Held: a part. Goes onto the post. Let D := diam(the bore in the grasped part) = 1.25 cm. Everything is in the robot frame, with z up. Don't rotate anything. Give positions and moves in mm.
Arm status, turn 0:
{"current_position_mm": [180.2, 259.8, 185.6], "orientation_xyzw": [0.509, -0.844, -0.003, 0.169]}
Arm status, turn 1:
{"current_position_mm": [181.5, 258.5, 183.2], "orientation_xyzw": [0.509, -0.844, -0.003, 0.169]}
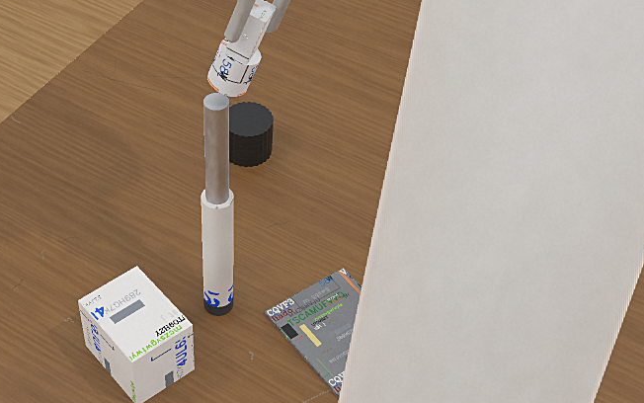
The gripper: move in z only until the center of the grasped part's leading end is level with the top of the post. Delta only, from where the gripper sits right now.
[0.0, 0.0, -7.0]
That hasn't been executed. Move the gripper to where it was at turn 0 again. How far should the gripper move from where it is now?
[-1.3, 1.3, 2.4]
